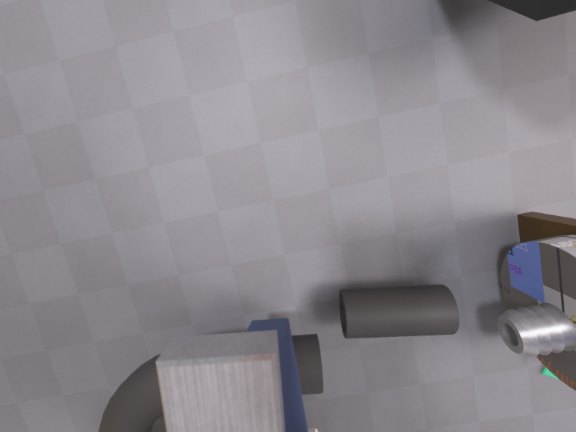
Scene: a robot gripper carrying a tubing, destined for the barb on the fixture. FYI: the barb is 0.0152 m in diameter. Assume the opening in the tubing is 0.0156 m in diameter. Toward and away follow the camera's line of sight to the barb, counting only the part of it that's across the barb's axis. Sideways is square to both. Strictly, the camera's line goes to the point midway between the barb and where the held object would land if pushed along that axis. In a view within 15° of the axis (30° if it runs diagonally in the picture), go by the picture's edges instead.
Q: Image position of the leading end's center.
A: x=319, y=362
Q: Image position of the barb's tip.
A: x=509, y=334
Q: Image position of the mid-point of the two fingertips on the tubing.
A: x=273, y=353
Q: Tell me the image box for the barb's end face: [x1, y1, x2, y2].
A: [497, 316, 523, 353]
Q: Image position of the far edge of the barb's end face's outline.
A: x=500, y=335
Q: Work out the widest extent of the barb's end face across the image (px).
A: 42
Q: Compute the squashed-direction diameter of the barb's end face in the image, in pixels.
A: 18
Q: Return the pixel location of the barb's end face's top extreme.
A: x=500, y=316
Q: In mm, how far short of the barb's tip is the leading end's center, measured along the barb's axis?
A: 65.2 mm
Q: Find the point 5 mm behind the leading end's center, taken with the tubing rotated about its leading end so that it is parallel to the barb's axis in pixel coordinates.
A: x=306, y=364
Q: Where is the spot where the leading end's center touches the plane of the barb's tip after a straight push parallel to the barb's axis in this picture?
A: x=502, y=329
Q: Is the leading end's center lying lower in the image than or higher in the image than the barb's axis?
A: higher
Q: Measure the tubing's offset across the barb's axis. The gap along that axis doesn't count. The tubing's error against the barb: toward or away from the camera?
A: Away
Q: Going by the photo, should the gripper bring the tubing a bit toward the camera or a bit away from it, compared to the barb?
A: A bit toward the camera, 2.4 mm.
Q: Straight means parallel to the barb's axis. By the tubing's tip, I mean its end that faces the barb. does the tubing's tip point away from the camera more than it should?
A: yes
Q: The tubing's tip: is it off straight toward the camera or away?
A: Away, by 7°.
